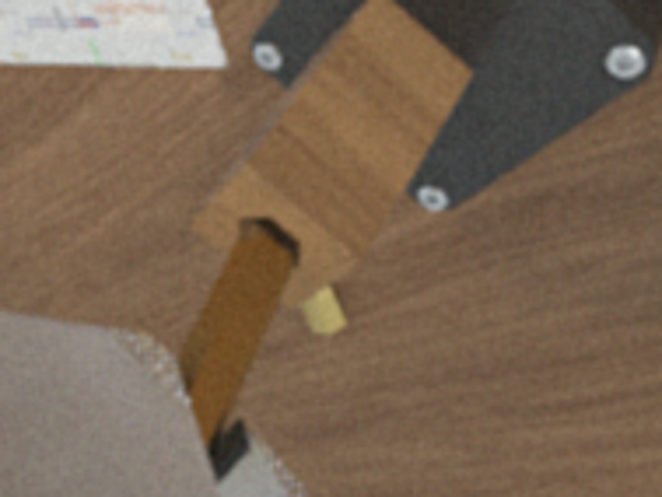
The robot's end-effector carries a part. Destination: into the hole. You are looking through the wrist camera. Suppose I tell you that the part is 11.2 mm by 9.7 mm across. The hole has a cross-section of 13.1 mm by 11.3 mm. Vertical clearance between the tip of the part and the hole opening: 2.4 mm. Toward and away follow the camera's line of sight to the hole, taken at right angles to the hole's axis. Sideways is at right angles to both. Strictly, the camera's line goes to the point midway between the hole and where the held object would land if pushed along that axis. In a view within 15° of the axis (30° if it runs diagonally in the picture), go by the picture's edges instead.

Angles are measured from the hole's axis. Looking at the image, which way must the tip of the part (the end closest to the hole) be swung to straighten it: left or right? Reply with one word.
right
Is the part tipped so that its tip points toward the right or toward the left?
Its tip points toward the left.
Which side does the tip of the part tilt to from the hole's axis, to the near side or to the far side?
far side
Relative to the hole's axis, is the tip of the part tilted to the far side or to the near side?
far side
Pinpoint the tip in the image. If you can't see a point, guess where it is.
x=264, y=257
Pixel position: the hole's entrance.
x=269, y=243
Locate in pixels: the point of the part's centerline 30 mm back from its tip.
x=201, y=389
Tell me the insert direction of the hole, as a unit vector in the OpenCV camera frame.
[0.47, -0.64, 0.60]
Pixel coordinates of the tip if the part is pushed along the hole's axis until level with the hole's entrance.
x=271, y=247
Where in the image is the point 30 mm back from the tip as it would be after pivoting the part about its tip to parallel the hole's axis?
x=174, y=390
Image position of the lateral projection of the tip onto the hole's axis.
x=262, y=253
